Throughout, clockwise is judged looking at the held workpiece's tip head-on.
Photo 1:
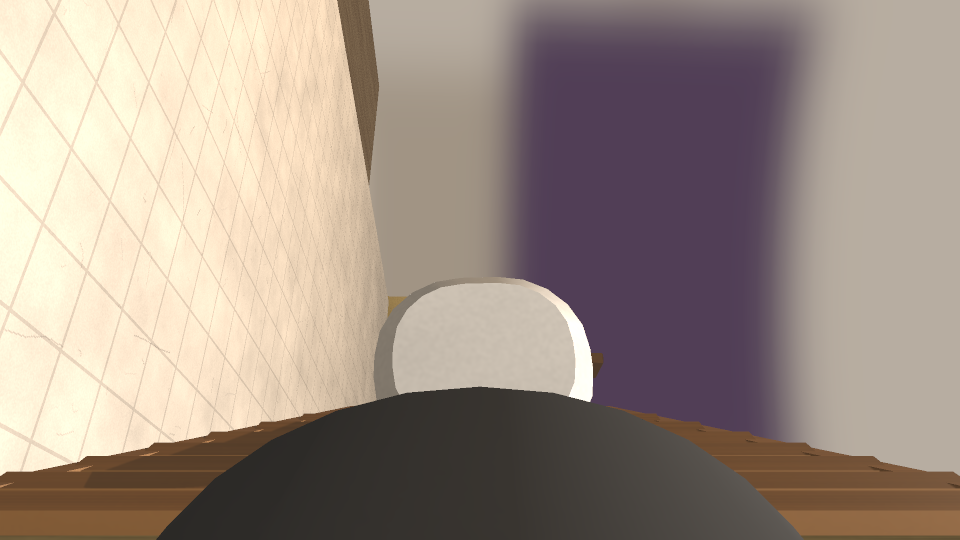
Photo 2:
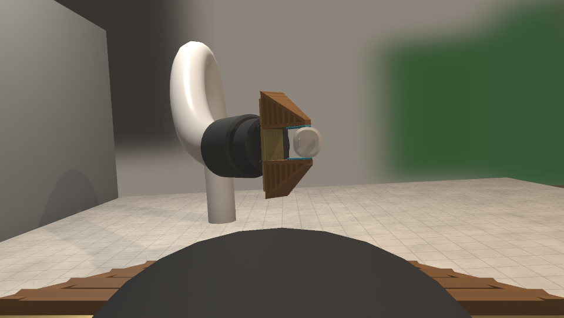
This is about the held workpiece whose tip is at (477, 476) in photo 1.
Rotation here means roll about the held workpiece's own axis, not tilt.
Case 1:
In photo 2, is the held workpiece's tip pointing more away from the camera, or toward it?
toward

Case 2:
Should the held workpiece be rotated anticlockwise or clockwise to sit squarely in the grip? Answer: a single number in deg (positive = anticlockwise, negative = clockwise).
2.4
